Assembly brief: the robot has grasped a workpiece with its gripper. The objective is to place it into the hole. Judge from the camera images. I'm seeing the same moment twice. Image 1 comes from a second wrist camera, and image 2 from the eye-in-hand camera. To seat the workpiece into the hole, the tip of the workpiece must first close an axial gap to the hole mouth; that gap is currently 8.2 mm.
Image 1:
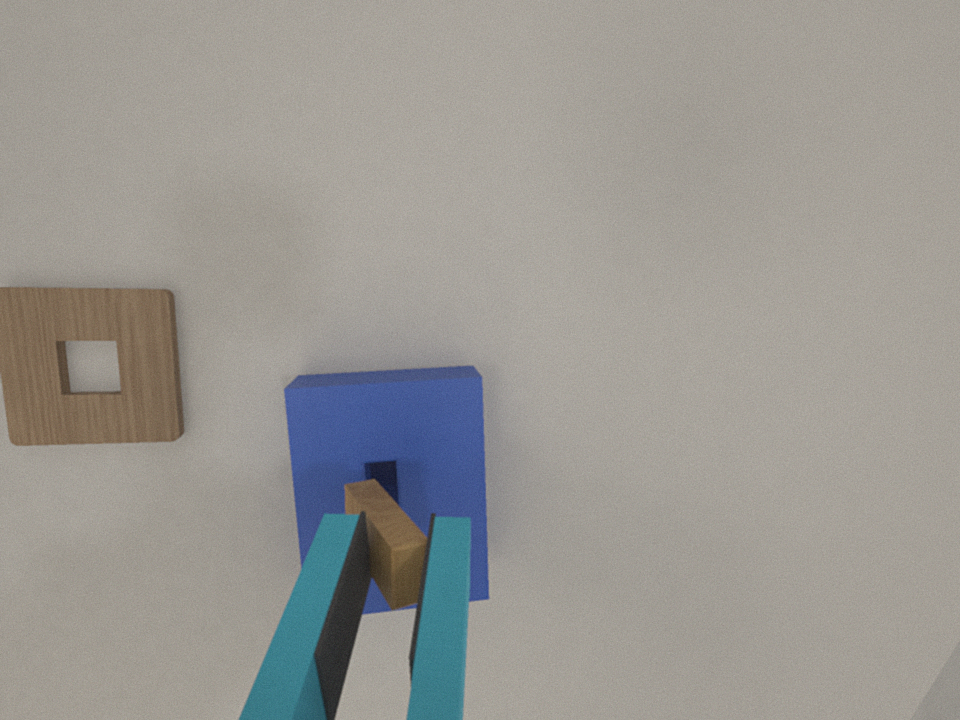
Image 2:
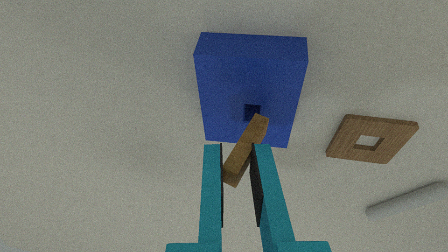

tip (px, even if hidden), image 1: [359, 505]
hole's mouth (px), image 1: [381, 487]
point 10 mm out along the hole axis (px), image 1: [380, 500]
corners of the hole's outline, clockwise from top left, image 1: [364, 464], [396, 461], [399, 509], [367, 512]
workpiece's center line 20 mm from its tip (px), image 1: [379, 532]
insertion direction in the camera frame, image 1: [-0.15, -0.16, 0.98]
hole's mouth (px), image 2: [251, 114]
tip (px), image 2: [261, 122]
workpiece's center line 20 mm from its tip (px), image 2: [247, 146]
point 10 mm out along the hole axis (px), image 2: [250, 126]
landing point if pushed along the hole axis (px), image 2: [262, 113]
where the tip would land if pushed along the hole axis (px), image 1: [361, 494]
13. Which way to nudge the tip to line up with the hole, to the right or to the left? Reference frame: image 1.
right
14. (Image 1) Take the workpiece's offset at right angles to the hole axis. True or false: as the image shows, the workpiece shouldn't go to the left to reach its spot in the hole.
True
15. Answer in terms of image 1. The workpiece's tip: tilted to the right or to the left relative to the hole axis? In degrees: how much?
20 degrees left
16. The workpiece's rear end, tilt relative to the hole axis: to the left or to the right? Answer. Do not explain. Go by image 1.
right
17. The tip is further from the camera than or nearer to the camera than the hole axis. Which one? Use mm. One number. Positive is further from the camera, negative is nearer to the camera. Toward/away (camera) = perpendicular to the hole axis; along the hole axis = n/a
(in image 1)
+3.0
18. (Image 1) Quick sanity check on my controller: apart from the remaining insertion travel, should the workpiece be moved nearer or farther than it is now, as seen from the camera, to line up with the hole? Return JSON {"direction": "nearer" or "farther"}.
{"direction": "nearer"}
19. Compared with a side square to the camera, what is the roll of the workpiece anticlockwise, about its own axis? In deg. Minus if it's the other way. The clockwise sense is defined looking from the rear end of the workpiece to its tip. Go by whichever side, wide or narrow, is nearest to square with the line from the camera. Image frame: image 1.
-31
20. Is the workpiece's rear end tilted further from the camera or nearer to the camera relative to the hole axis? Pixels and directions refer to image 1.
nearer
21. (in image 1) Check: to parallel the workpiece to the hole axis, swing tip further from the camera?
no
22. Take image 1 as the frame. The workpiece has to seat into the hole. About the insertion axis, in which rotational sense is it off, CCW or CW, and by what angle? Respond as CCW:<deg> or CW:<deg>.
CW:3
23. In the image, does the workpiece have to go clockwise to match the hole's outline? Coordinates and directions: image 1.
No.
